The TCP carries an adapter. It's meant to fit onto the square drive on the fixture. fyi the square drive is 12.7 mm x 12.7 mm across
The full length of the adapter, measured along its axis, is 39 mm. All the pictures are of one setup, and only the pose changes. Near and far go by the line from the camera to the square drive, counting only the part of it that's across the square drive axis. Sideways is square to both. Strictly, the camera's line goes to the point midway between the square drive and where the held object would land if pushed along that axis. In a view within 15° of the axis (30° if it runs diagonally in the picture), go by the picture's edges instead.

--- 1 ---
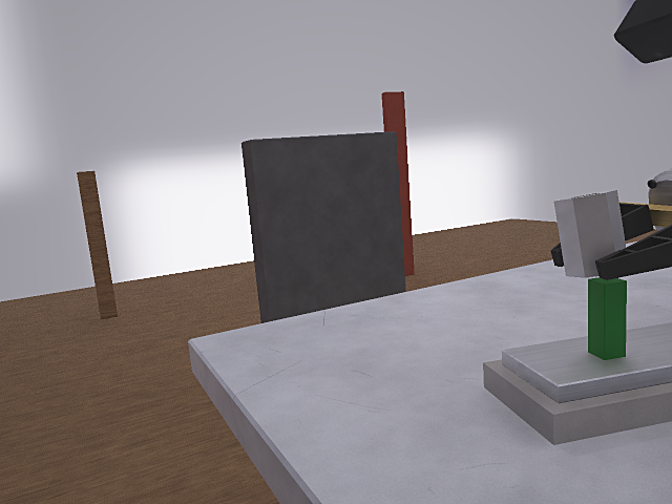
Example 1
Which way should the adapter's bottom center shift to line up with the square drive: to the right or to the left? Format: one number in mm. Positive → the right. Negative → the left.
+4.5
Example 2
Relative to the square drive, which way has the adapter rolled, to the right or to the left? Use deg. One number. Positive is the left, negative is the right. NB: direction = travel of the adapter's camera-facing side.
+29
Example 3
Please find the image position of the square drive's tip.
[607, 280]
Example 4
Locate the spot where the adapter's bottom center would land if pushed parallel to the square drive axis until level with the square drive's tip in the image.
[597, 280]
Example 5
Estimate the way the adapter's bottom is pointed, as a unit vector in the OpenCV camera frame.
[0.18, 0.98, 0.05]

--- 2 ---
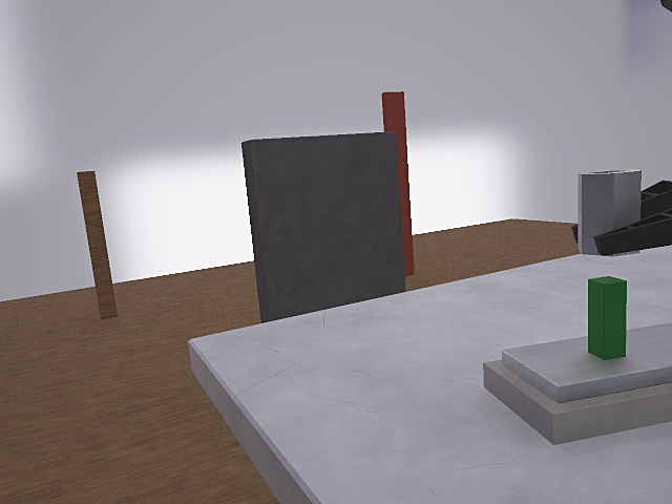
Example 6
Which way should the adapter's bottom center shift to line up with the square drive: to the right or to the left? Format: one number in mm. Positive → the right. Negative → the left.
-0.1
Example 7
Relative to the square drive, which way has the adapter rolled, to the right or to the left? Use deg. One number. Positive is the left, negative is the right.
0
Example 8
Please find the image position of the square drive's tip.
[607, 280]
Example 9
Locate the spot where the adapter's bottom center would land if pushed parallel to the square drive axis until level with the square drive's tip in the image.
[607, 280]
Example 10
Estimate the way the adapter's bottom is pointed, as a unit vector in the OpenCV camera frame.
[0.08, 0.98, 0.17]

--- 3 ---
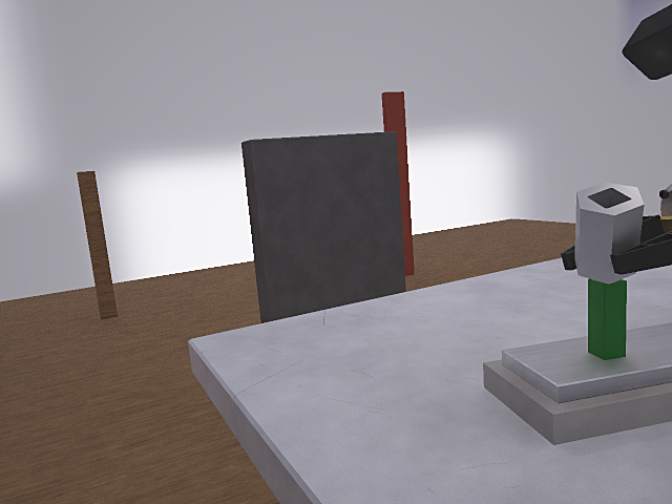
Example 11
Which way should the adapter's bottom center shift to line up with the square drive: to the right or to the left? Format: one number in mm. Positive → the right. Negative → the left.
+1.3
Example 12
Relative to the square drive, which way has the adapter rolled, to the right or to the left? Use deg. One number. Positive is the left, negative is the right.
0
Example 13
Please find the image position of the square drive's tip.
[607, 280]
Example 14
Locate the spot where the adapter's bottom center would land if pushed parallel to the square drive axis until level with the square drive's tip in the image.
[604, 281]
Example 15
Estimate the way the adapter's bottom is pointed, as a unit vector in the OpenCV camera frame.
[0.23, 0.80, 0.56]

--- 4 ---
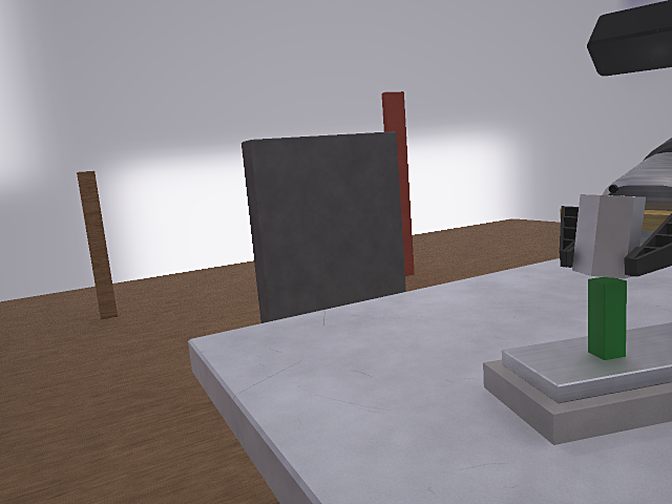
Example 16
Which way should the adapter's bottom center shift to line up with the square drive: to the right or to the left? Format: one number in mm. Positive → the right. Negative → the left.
+1.6
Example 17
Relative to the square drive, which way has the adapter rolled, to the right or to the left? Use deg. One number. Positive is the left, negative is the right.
-29
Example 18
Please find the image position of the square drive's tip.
[607, 280]
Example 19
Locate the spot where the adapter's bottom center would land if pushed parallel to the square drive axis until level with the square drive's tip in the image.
[603, 279]
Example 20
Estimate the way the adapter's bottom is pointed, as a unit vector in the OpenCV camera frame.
[-0.04, 0.99, 0.14]

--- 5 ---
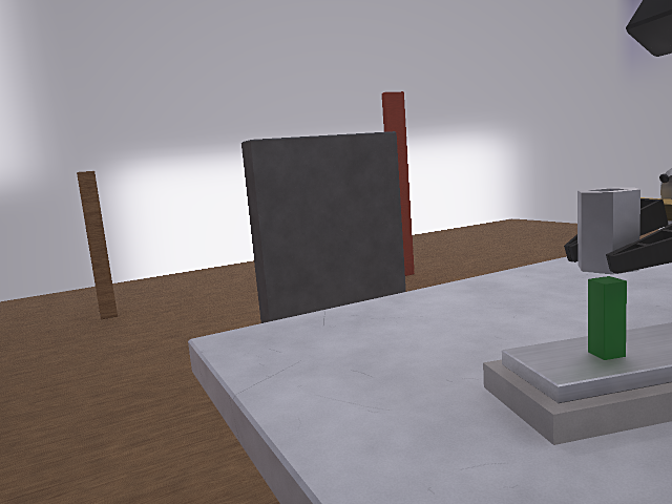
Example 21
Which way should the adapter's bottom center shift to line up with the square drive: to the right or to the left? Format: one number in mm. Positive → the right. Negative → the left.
0.0
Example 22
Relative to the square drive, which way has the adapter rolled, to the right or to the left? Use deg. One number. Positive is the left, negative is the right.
0
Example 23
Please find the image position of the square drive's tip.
[607, 280]
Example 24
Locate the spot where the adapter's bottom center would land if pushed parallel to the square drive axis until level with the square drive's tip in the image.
[607, 280]
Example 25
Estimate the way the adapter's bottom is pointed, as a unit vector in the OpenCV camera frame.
[0.08, 0.98, 0.17]

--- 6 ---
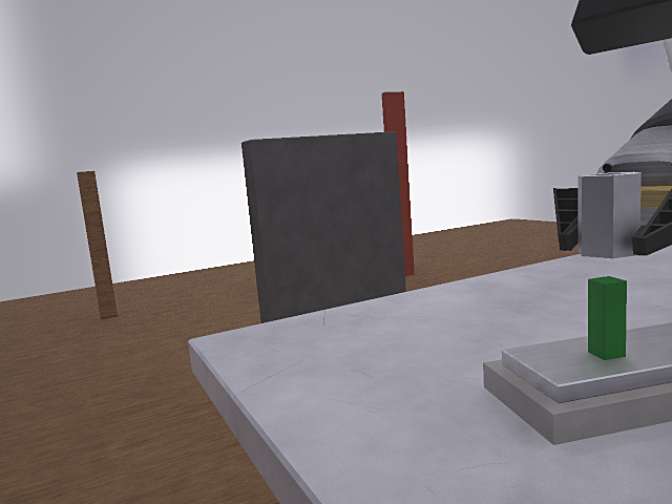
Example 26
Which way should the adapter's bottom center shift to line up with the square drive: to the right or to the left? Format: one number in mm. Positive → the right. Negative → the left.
-0.1
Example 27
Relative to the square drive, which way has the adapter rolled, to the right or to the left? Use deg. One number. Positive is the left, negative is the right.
0
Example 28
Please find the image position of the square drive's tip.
[607, 280]
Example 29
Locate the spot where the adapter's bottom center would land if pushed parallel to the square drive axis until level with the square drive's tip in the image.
[607, 279]
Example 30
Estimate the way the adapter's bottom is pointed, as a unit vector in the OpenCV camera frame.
[0.08, 0.98, 0.17]

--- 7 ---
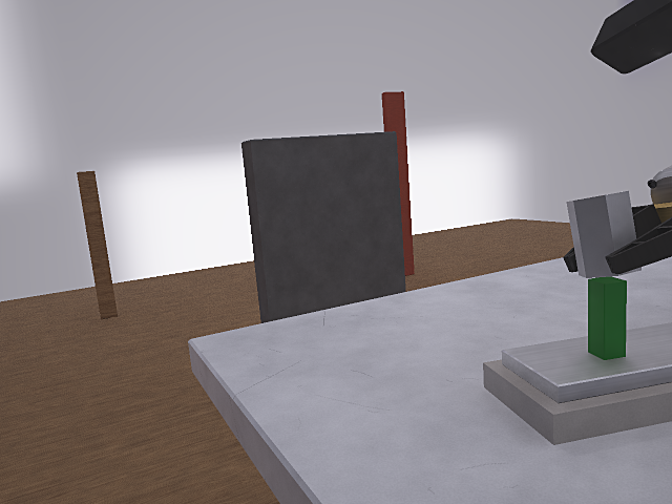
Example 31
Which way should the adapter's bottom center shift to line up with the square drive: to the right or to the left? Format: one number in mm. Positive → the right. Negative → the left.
-0.8
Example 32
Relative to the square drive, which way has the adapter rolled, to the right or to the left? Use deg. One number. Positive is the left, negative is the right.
-7
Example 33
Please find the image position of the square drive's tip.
[607, 280]
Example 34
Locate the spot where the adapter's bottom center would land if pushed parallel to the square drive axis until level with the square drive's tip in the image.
[609, 279]
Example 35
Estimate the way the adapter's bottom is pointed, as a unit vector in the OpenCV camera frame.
[0.18, 0.98, 0.02]
